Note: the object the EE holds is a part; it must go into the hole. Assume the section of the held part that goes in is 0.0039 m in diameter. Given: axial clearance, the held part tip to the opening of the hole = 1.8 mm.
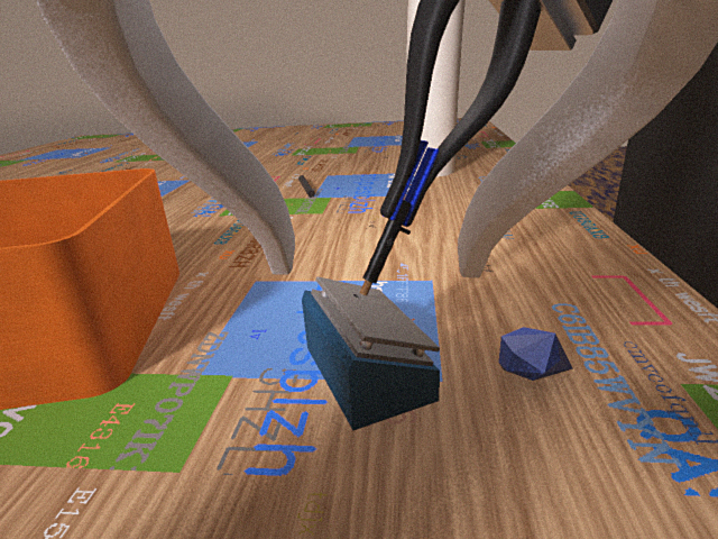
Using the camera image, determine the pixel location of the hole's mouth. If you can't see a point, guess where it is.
(357, 296)
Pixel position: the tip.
(363, 294)
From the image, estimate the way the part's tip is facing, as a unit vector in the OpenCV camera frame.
[-0.40, 0.91, 0.08]
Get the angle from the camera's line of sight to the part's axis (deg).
83
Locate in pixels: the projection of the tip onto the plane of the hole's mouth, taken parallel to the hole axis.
(361, 297)
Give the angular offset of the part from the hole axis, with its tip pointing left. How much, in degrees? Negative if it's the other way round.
3
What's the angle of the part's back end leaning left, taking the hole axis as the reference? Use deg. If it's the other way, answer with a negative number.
-3
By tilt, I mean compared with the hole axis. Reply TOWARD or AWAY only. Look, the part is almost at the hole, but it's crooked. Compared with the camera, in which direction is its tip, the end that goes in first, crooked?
TOWARD
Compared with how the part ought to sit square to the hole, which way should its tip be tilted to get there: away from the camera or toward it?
Away from the camera
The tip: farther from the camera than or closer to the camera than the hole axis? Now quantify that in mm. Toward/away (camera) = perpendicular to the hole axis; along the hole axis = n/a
0.4 mm farther
